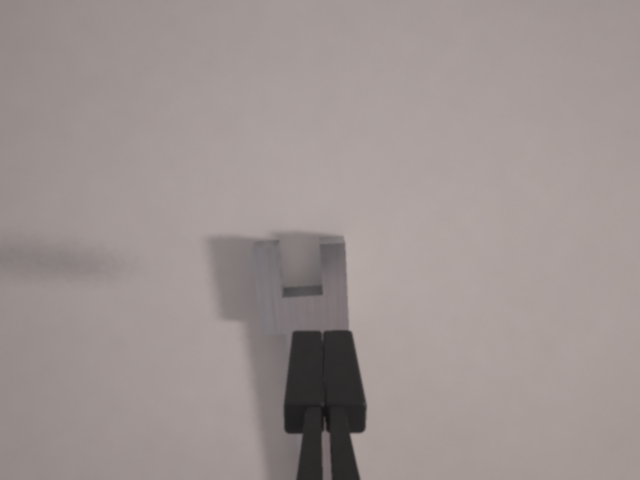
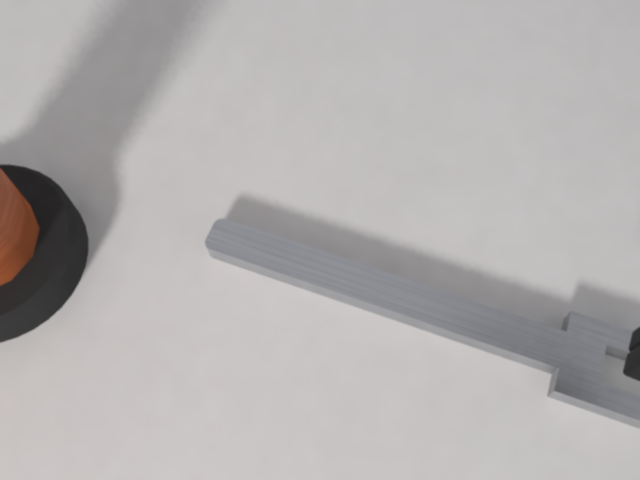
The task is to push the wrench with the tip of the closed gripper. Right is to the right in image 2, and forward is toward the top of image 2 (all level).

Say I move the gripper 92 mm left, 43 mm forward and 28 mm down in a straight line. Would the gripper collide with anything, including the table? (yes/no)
no
